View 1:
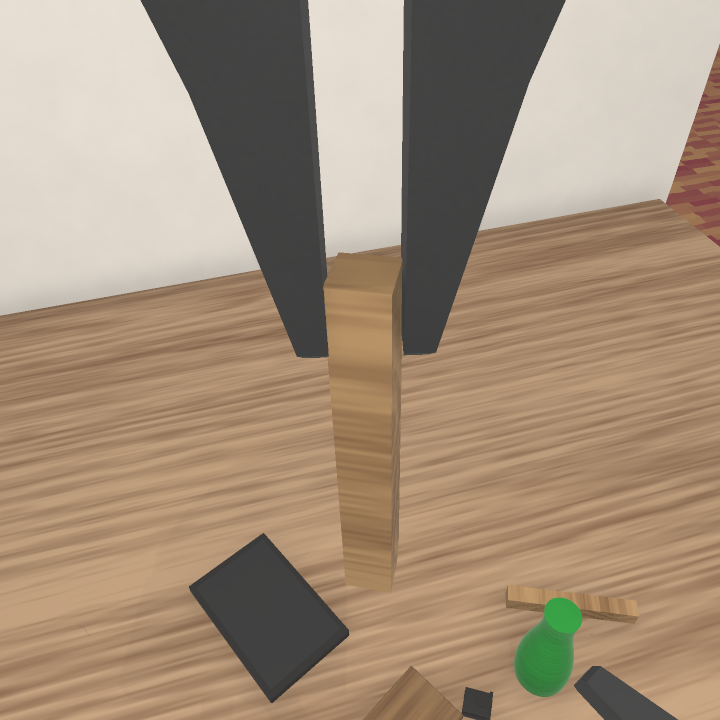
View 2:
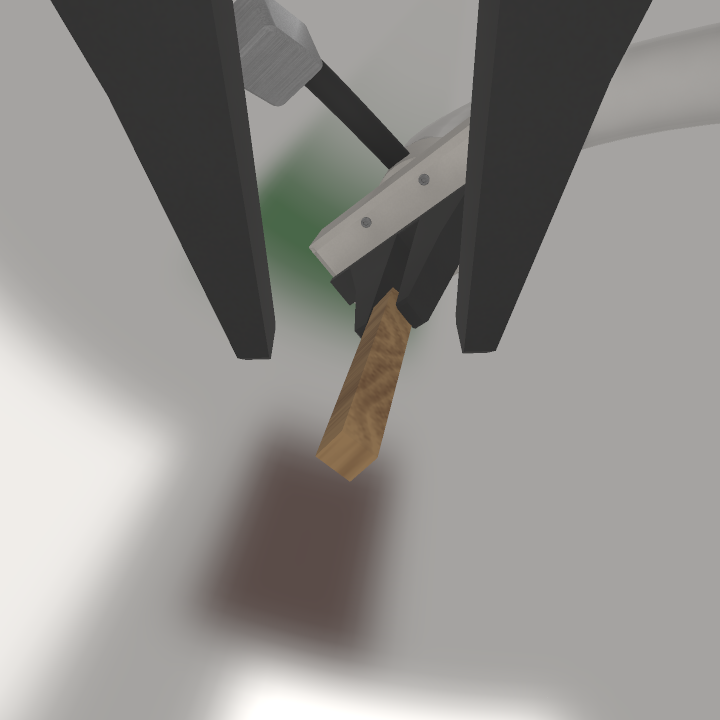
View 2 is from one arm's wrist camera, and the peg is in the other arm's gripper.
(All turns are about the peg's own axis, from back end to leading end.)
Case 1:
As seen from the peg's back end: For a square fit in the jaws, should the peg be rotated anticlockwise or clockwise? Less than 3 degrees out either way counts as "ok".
Anticlockwise
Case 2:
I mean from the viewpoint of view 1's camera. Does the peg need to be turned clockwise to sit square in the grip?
No
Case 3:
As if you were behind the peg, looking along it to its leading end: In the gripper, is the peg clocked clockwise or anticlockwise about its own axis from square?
Clockwise
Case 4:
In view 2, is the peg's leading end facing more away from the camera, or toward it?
Toward
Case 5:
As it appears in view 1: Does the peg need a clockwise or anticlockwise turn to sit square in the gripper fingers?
Anticlockwise
